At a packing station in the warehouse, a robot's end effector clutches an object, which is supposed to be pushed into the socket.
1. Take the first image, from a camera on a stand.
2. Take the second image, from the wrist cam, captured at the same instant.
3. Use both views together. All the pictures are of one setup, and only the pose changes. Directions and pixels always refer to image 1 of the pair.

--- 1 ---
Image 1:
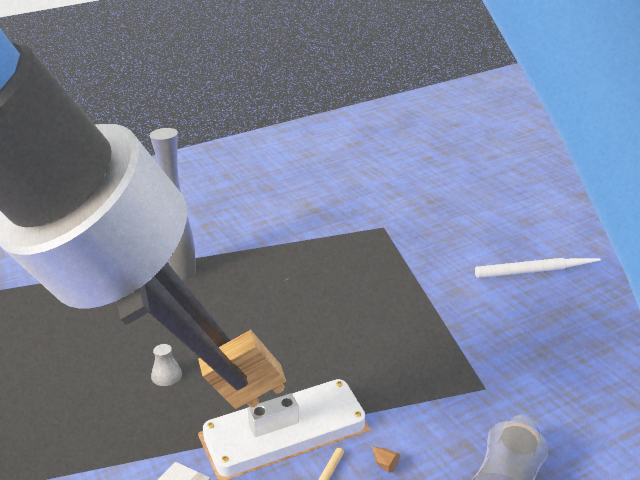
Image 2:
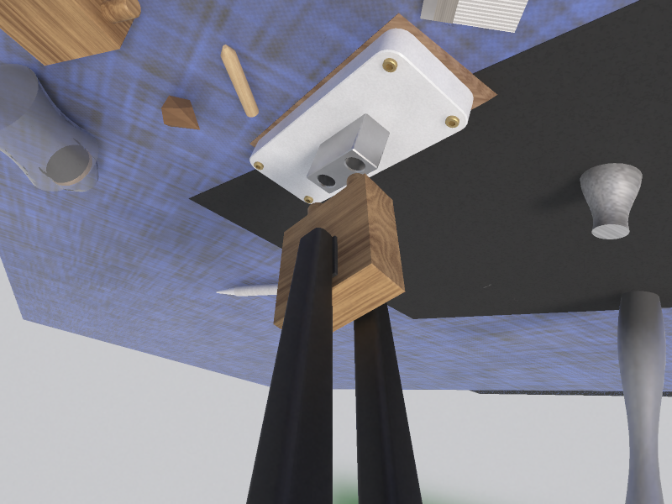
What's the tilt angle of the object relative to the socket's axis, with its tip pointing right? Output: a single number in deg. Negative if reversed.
26
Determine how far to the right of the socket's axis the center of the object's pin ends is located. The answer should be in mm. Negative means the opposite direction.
-3.9
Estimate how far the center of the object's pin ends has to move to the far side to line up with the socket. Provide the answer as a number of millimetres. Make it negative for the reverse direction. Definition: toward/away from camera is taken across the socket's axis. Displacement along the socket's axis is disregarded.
1.2
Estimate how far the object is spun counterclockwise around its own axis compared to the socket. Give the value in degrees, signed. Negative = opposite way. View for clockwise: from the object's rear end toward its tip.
-8
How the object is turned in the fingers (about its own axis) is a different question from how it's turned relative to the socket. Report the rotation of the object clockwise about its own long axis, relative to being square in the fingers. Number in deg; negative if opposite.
0

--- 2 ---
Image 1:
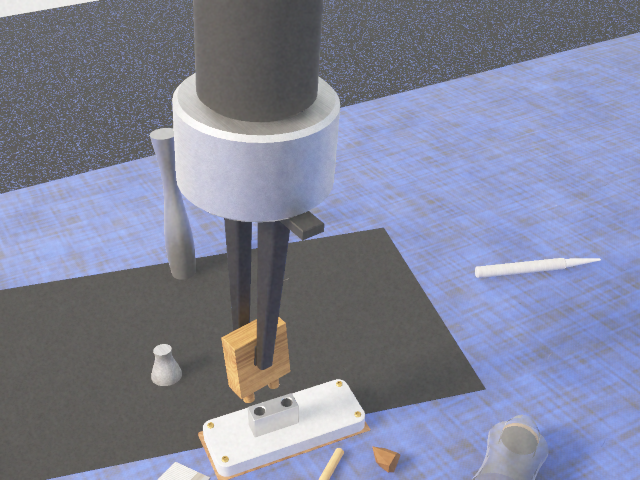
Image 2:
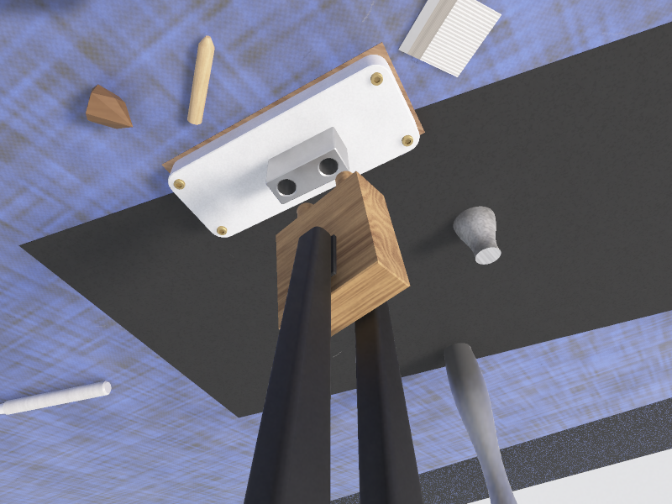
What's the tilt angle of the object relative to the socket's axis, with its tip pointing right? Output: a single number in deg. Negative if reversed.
3
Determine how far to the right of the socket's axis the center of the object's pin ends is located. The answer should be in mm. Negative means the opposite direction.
-7.2
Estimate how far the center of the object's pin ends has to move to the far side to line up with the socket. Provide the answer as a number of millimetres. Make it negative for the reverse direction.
2.7
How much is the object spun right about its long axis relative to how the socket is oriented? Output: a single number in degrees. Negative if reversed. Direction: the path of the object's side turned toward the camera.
14
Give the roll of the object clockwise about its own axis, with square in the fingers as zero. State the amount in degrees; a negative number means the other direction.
0

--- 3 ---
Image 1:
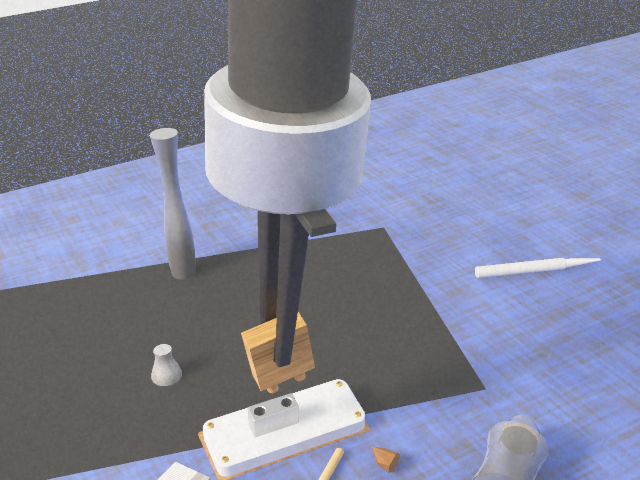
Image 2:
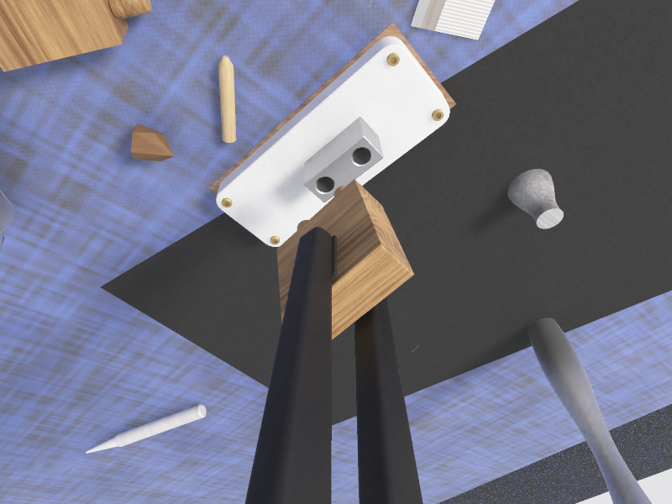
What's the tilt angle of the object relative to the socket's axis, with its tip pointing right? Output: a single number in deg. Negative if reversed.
8
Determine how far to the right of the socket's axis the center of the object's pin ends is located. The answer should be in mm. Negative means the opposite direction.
9.0
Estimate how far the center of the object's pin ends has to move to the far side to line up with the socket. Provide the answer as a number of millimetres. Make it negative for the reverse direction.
-1.6
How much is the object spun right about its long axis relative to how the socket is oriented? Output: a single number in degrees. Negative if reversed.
1
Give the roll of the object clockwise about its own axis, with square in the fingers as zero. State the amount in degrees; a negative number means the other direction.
0

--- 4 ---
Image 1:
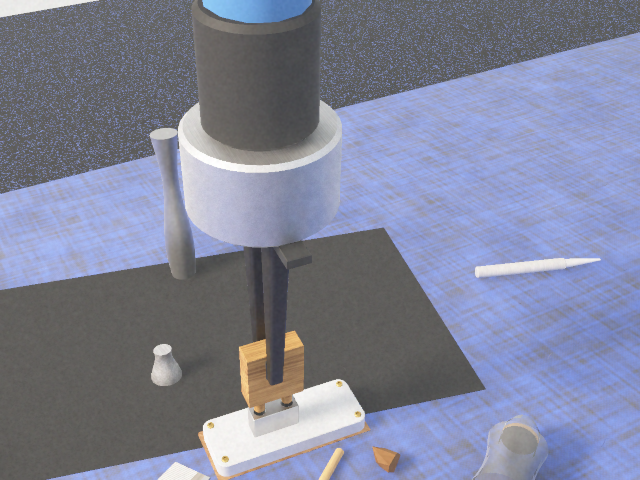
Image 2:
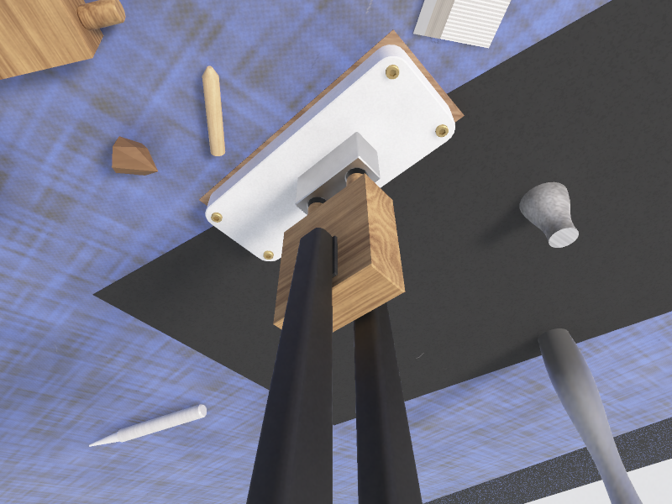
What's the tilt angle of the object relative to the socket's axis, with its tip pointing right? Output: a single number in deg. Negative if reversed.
0
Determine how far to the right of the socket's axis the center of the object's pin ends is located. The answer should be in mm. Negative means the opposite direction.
0.0
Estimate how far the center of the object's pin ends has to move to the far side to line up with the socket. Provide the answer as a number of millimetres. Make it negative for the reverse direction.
0.0
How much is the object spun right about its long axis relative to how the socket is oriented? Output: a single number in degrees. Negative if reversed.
0
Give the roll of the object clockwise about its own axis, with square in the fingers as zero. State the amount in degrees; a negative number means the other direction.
0

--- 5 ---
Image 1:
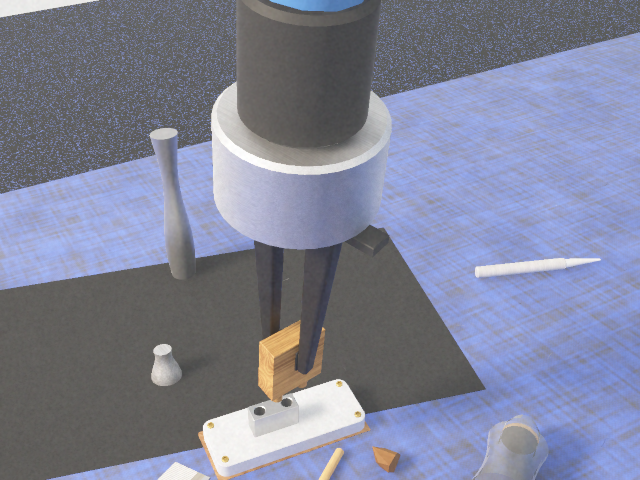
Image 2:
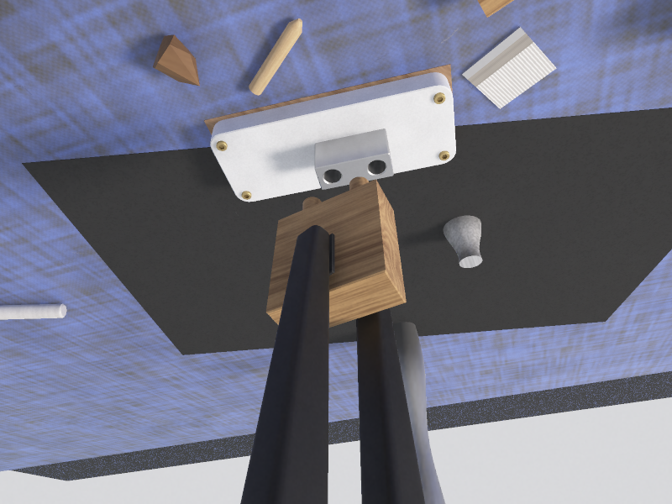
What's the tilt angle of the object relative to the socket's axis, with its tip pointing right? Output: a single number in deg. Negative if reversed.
-2
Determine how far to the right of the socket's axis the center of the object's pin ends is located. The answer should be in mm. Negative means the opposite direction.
10.4
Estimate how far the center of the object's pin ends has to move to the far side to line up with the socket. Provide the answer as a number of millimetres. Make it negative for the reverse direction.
11.5
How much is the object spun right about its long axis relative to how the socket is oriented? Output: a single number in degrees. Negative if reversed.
14
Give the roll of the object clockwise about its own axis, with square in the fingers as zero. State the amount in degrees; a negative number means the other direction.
15

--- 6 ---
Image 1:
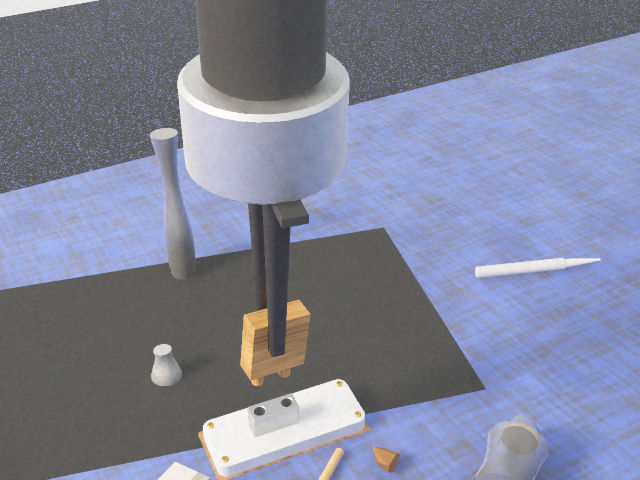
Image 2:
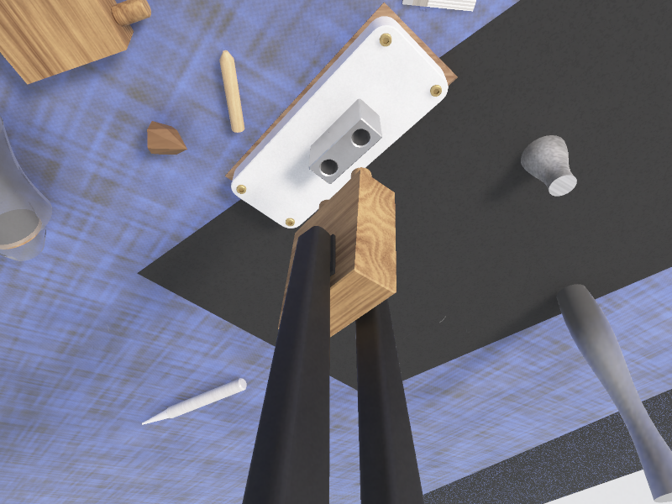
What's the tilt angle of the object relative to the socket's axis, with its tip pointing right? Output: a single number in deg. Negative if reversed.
-5
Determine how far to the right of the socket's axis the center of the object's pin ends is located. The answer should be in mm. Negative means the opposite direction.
-1.0
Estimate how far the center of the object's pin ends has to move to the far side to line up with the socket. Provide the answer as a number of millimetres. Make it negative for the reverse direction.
2.9
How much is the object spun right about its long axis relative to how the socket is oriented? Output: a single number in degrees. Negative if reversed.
5
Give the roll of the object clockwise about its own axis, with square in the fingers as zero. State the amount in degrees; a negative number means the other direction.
-11
